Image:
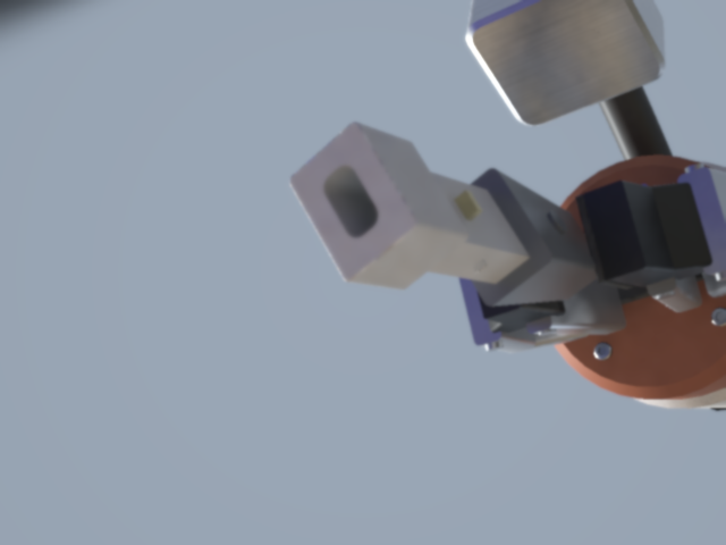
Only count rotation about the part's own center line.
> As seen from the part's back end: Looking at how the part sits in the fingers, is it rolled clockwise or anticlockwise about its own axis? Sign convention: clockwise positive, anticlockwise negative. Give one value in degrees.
+19
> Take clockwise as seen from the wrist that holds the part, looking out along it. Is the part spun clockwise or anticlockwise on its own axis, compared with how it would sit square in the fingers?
clockwise
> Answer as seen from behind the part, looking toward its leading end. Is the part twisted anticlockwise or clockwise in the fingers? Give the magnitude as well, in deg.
19° clockwise
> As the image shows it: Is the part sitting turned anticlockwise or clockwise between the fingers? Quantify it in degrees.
19° anticlockwise
